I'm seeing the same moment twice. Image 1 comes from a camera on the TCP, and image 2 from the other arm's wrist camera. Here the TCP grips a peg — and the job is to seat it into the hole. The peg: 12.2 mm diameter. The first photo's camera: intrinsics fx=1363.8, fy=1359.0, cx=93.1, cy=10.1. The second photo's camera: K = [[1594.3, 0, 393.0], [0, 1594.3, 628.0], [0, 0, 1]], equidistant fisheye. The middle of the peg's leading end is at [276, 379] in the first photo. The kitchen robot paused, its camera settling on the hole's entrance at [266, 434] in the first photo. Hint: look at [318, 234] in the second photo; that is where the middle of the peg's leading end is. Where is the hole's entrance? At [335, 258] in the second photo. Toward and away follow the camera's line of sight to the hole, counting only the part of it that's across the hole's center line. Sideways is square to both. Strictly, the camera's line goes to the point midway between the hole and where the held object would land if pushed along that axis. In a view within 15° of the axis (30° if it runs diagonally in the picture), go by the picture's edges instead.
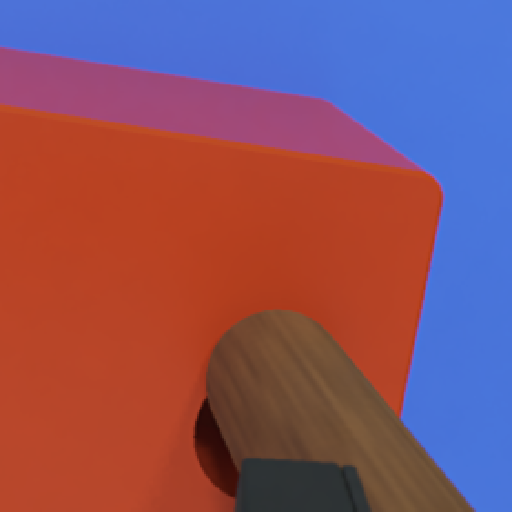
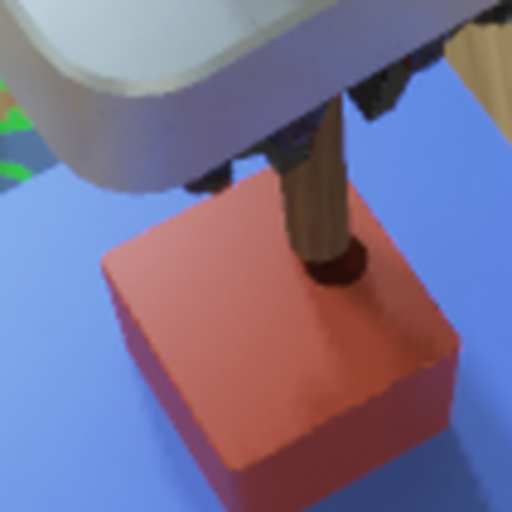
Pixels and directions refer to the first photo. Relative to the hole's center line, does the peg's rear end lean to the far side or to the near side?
near side

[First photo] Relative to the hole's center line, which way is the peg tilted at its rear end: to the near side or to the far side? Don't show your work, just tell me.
near side

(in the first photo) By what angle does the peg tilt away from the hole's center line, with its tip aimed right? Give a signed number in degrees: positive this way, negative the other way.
-2

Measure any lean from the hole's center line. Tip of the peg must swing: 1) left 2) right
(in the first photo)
2

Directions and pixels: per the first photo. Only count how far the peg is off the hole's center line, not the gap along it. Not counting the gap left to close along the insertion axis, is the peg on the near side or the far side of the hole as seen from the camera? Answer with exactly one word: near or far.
near

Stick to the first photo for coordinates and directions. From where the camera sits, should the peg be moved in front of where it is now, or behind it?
behind

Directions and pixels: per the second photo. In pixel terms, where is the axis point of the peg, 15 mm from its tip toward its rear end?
[314, 192]

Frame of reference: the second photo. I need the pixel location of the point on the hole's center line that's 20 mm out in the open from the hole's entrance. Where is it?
[334, 206]

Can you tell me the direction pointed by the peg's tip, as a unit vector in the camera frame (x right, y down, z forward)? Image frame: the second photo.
[0.00, 0.30, 0.95]

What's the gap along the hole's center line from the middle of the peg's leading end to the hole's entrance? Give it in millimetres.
1.4 mm

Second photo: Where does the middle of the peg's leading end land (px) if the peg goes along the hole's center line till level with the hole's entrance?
[318, 238]

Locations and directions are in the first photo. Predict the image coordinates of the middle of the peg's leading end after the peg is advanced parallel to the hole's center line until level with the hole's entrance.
[273, 373]

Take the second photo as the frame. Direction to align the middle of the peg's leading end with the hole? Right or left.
right

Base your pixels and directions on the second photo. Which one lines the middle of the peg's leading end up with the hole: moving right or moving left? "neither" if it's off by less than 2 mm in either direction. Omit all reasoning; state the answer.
right
